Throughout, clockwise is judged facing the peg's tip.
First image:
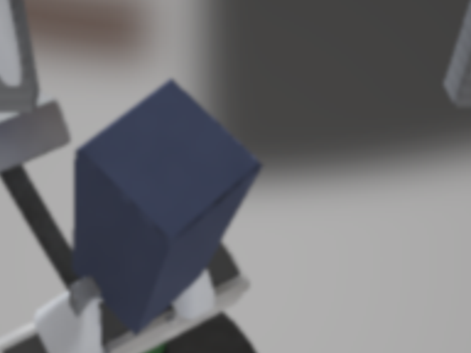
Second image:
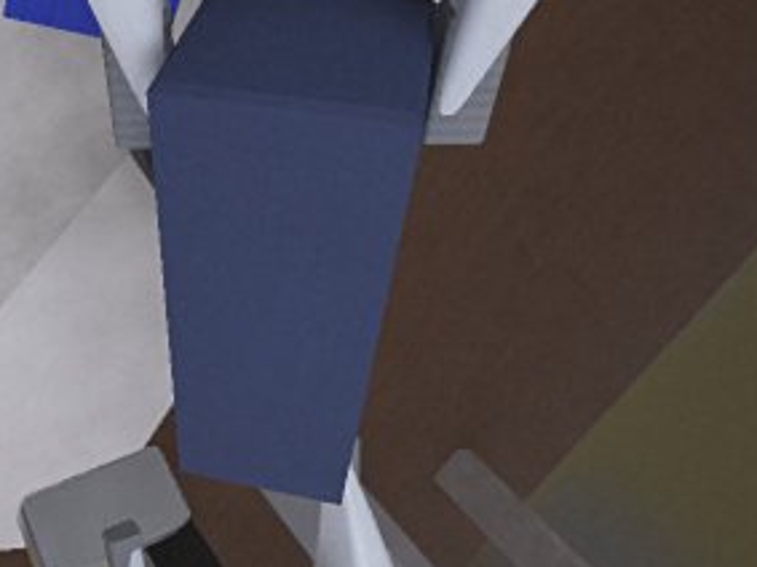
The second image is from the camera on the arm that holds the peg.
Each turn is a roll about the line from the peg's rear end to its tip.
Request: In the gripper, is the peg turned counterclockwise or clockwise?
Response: counterclockwise
